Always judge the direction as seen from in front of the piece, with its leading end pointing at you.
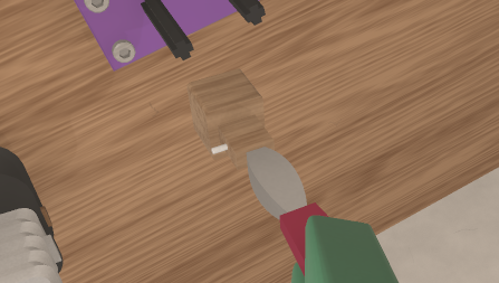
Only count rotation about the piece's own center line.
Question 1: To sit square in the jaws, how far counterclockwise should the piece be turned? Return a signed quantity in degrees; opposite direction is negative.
+15

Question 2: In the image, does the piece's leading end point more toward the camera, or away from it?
Away
